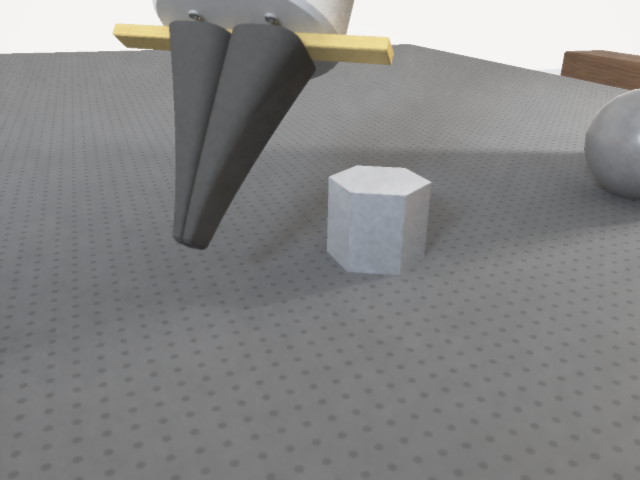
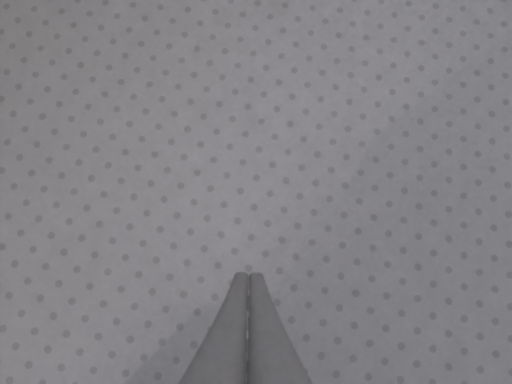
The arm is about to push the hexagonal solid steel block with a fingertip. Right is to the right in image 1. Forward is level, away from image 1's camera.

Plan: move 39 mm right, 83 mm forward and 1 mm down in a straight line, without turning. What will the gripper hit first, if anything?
Nothing
